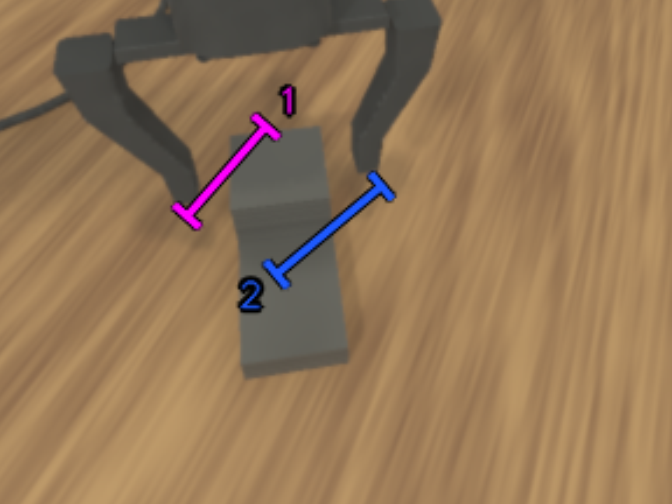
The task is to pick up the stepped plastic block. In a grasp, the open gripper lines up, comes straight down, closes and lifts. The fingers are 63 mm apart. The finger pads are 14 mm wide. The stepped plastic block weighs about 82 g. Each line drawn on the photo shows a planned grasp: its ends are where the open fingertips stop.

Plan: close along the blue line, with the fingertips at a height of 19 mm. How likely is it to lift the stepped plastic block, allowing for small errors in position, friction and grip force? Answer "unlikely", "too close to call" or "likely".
unlikely
